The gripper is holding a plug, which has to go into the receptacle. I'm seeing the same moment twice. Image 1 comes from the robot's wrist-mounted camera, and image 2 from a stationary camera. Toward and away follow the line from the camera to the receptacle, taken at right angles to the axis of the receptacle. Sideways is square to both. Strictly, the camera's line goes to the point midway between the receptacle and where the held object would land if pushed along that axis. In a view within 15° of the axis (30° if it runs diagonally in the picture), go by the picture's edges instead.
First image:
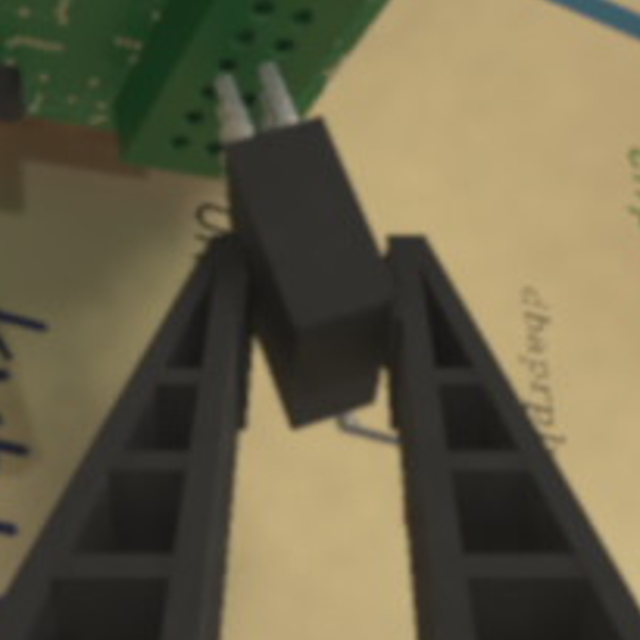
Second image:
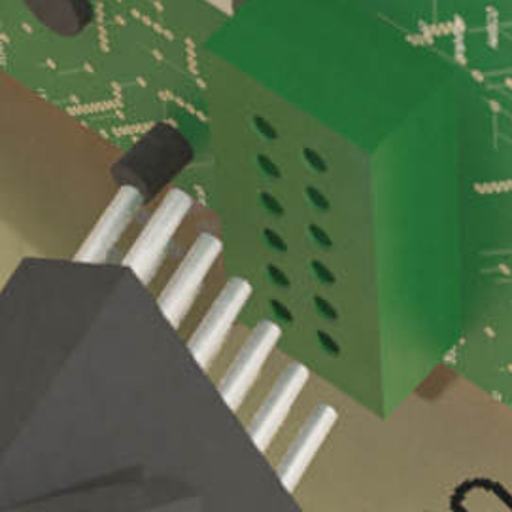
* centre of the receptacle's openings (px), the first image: [237, 84]
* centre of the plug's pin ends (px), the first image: [246, 136]
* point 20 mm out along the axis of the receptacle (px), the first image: [261, 217]
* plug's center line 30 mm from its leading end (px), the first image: [333, 353]
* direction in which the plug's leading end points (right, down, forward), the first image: [-0.34, -0.86, 0.37]
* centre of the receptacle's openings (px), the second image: [295, 239]
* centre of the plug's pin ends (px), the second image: [231, 304]
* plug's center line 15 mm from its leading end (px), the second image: [138, 449]
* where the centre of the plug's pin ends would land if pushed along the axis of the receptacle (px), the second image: [295, 239]
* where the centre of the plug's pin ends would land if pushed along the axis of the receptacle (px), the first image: [237, 84]
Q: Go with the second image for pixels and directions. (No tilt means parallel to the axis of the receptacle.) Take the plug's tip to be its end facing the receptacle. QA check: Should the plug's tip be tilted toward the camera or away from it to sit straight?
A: The tip should be tilted 5° toward the camera.
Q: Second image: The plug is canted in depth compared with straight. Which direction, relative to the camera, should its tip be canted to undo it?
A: Toward the camera
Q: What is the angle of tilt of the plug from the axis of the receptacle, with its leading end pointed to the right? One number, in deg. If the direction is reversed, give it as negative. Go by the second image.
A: -11
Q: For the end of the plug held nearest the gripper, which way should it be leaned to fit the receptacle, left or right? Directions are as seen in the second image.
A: left
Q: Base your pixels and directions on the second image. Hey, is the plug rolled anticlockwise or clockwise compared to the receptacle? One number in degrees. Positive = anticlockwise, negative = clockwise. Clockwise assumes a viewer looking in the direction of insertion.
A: 27
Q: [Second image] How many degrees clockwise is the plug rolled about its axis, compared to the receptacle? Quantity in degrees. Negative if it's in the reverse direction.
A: -27
